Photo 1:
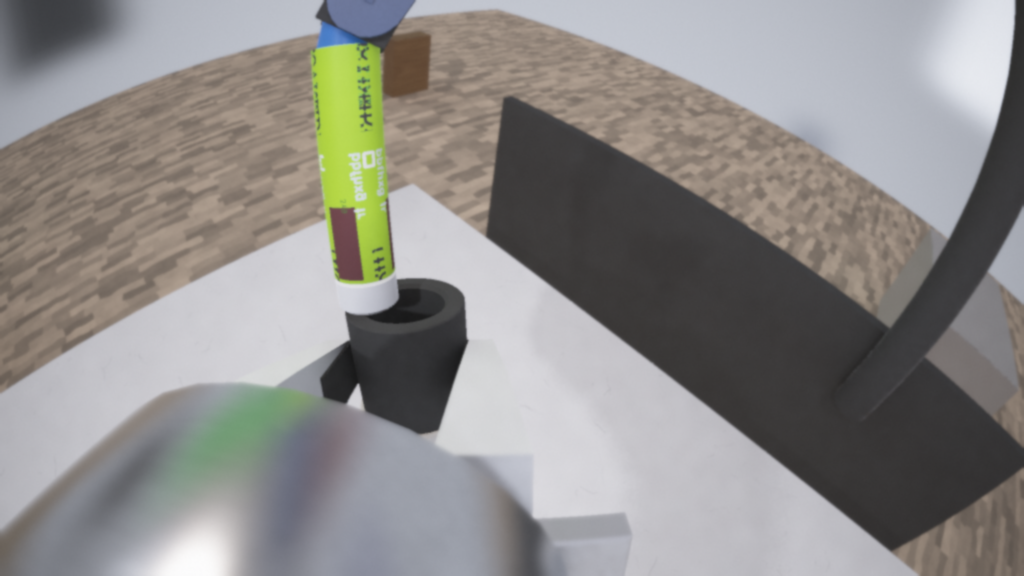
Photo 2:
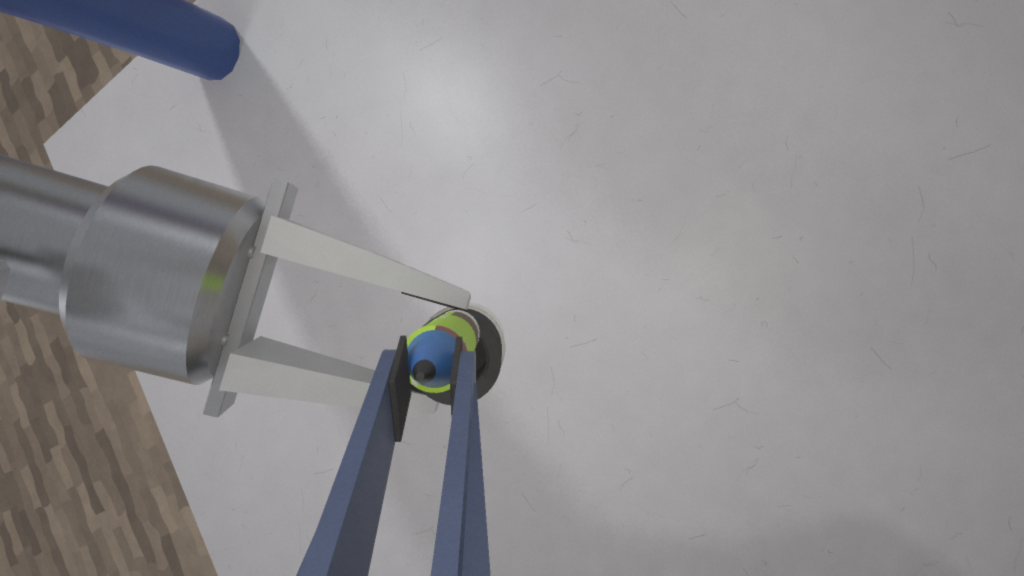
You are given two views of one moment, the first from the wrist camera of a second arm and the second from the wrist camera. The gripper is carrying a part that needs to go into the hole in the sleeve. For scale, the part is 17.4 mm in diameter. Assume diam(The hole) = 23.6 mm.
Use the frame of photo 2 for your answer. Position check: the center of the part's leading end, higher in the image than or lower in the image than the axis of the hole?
Higher

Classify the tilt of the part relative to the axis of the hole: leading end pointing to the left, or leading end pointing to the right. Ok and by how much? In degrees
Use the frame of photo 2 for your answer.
0°

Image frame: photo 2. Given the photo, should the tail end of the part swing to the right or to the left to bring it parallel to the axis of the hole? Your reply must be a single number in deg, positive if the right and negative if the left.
0
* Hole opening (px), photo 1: (404, 301)
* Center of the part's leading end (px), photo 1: (369, 302)
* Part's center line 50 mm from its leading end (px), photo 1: (349, 126)
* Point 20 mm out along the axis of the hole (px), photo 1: (397, 236)
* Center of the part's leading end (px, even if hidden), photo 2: (456, 332)
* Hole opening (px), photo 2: (455, 359)
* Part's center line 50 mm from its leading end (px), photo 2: (442, 349)
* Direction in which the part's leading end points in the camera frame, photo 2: [-0.01, -0.02, 1.00]
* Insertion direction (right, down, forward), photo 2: [-0.01, -0.02, 1.00]
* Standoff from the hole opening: 1.1 mm
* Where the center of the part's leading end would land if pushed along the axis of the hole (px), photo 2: (457, 332)
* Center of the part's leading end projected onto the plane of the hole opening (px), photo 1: (369, 305)
